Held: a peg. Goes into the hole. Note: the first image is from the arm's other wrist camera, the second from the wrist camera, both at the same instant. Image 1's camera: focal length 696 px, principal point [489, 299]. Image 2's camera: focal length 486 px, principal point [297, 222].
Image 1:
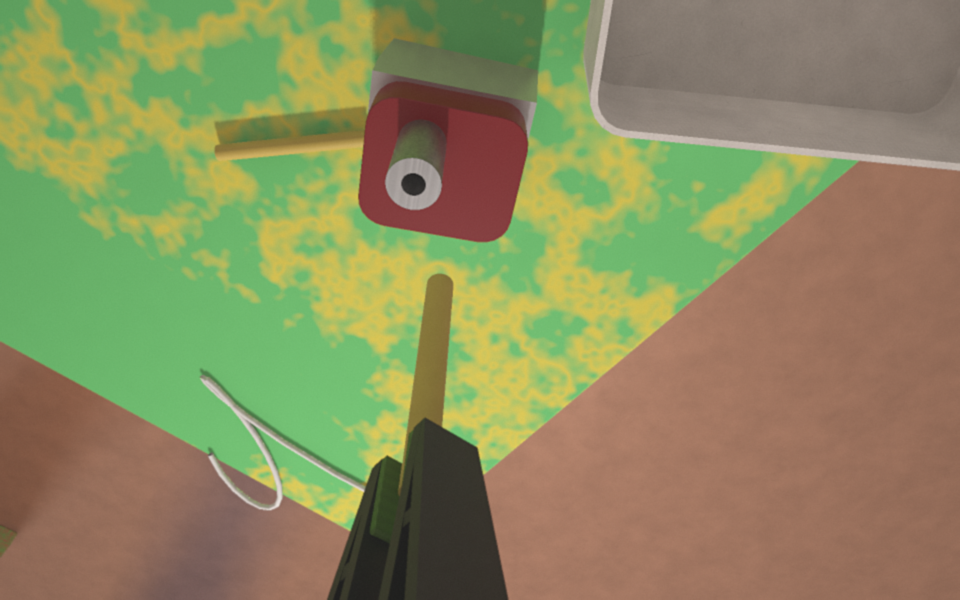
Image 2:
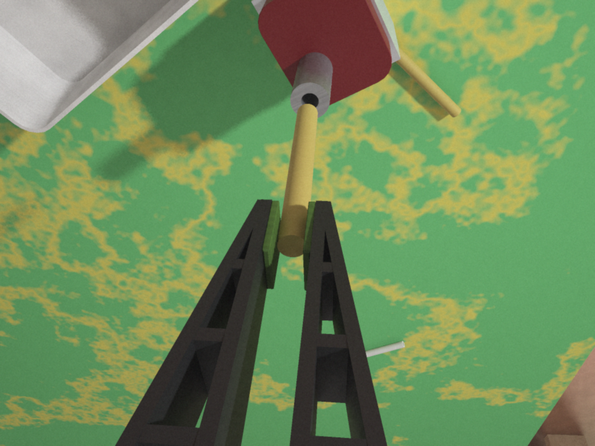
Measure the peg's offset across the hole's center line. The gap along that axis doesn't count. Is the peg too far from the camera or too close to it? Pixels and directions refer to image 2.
Too close to the camera, by 15.6 mm.
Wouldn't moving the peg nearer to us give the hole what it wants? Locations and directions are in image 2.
No
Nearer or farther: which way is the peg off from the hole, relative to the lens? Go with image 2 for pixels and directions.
Nearer
